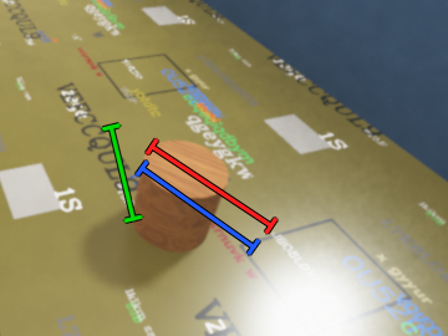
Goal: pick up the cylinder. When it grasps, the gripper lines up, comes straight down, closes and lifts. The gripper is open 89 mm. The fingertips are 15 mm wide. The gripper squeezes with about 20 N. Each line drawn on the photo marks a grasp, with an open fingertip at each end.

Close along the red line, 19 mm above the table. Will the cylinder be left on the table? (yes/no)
yes
